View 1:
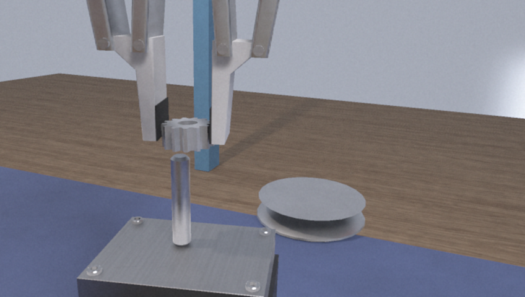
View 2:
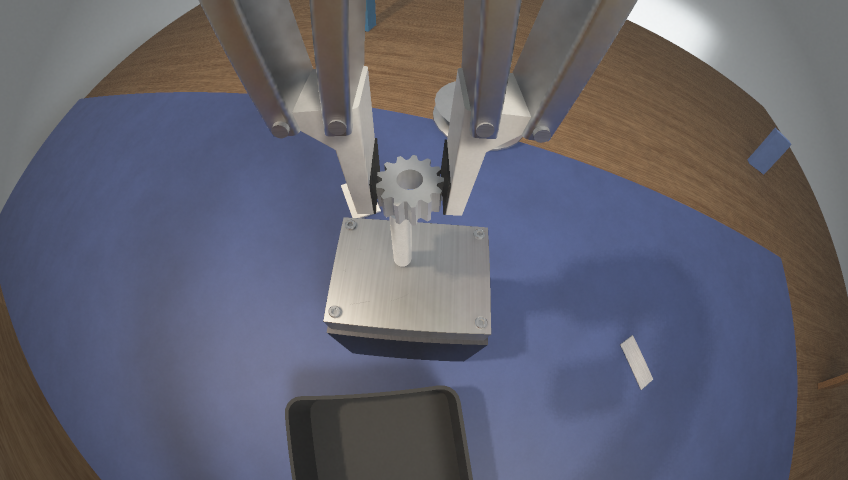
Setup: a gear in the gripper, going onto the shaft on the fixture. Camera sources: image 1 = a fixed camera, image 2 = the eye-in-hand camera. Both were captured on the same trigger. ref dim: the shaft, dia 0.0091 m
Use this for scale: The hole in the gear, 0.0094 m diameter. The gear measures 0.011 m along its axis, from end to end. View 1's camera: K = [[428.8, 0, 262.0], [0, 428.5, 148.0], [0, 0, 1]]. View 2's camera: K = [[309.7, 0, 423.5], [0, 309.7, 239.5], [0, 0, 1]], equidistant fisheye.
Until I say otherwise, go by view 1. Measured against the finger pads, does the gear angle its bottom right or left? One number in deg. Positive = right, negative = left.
2

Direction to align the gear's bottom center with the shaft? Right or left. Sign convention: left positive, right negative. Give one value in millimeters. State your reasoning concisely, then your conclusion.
Bottom at (188, 145), shaft at (180, 155)
Gap along the axis ≈ 5.2 mm
Pushed straight on, it lands at (188, 155)
Its miss has a component of 8.7 px right
Scale that way ≈ 2.11 px/mm
Offset = 8.7 / 2.11 = 4.1 mm
So: 4.1

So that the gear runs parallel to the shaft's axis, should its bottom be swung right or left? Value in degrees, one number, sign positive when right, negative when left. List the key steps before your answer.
Bottom at (188, 145)
10 mm back along its center line: (187, 124)
If it were straight, that would be at (188, 124)
The difference has a component of 0.6 px left
At about 2.14 px/mm, that's 0.6 / 2.14 = 0.3 mm
Its top leans asin(0.3 / 10) = 2° that way, so its bottom points right
So: -2

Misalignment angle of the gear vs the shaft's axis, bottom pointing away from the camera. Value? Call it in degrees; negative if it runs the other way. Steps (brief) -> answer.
If it were straight, the gear would be seen about 73° from end-on
It's seen about 75° from end-on
Its top leans 75 - 73 = 2° away from the camera, so its bottom points towards the camera
So: -2

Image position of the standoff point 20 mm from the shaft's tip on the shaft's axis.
(179, 115)

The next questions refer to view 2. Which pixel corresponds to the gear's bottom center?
(410, 198)

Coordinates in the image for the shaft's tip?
(400, 208)

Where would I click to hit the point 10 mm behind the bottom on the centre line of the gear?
(409, 181)

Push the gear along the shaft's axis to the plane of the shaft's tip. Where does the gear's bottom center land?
(410, 206)
